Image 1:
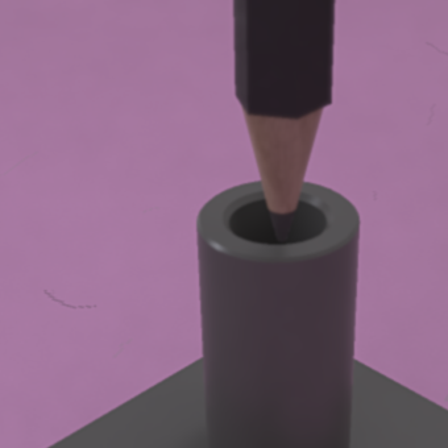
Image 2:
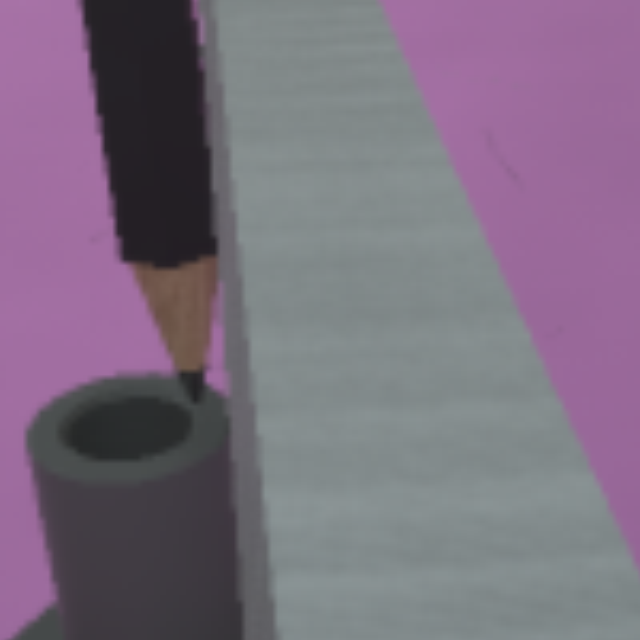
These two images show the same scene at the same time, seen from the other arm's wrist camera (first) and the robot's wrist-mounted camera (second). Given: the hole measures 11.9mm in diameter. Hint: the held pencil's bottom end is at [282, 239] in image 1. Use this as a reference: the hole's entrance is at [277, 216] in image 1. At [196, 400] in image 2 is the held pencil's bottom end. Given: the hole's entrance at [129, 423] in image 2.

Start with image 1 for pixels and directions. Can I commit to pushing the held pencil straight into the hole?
No. Shift the held pencil 1 mm to the left and 7 mm away from the viewer. Then push it straight in.
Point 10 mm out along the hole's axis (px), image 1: [277, 140]
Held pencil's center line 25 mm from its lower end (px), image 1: [283, 29]
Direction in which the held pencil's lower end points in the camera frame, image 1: [0.04, 0.82, 0.58]
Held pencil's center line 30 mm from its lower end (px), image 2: [155, 119]
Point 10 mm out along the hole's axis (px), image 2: [114, 334]
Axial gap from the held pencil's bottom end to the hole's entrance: 1 mm
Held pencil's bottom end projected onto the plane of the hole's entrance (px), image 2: [197, 407]
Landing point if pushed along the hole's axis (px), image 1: [282, 244]
